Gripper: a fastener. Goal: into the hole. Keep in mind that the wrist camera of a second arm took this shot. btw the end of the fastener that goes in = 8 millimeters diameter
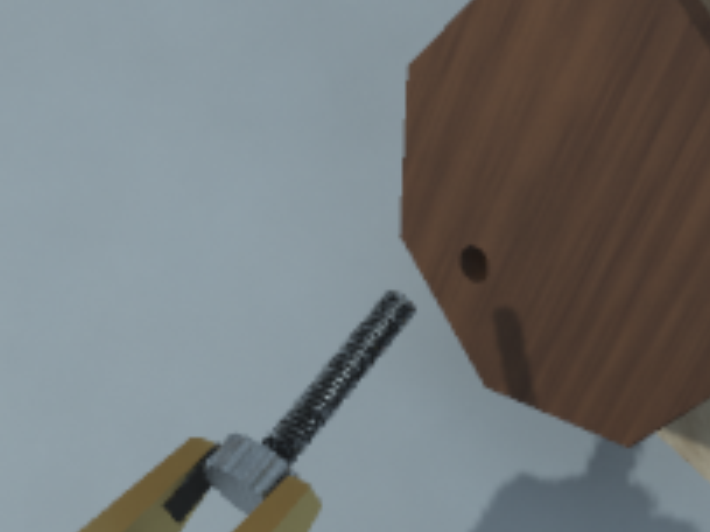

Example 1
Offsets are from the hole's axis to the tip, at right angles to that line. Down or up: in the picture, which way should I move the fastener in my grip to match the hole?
up

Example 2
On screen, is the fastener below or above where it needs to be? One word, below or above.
below

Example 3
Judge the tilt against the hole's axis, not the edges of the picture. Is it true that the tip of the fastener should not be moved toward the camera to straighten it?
Yes

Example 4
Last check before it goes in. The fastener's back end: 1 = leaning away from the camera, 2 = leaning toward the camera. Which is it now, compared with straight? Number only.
1

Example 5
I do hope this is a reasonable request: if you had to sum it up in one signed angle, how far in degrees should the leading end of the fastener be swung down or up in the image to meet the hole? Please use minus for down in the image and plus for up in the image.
-29°

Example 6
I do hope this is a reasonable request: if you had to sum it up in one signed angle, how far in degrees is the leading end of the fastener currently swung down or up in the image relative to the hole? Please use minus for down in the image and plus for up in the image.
+29°
